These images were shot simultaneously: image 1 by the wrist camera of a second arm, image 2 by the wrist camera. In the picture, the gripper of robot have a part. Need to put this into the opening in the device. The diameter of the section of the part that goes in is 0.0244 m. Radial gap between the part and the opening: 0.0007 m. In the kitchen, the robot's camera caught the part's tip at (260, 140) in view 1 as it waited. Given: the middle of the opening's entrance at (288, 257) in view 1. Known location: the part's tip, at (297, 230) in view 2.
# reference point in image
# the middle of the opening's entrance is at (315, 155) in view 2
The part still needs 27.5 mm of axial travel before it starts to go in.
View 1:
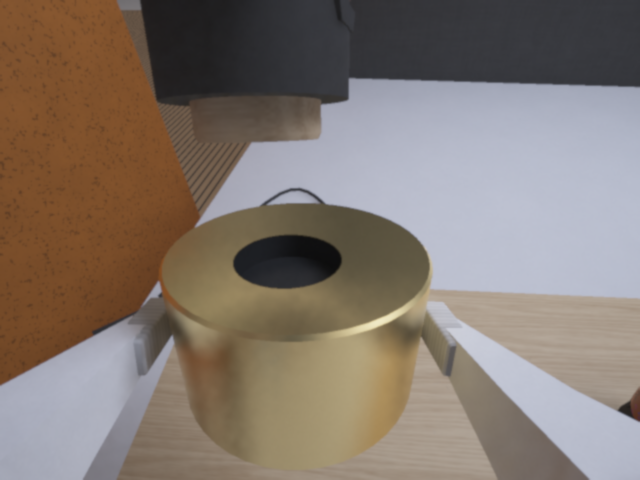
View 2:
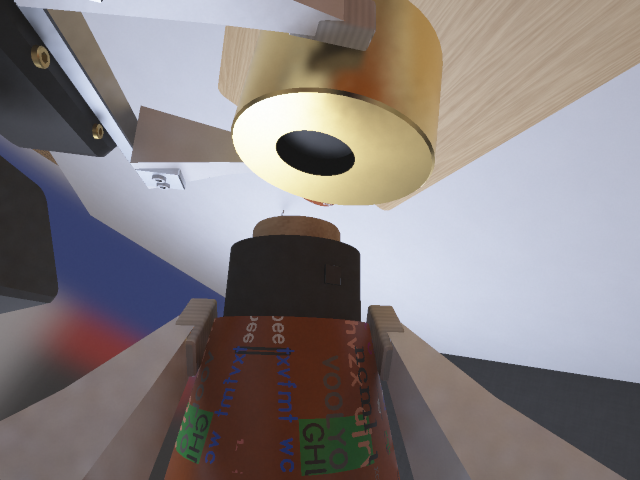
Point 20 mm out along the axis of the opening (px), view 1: (285, 175)
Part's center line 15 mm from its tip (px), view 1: (253, 55)
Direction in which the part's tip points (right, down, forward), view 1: [0.02, 0.95, 0.32]
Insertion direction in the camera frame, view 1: [-0.01, 0.89, 0.45]
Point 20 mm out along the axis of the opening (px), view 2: (303, 212)
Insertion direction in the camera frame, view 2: [0.17, -0.94, 0.30]
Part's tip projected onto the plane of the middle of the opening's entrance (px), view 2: (314, 147)
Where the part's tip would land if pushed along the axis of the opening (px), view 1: (268, 260)

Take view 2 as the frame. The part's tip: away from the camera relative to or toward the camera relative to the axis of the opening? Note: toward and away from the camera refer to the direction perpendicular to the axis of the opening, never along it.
Toward

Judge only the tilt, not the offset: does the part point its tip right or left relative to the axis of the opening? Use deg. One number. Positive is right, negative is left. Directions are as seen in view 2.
-8

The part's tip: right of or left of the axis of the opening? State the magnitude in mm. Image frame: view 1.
4.7 mm left
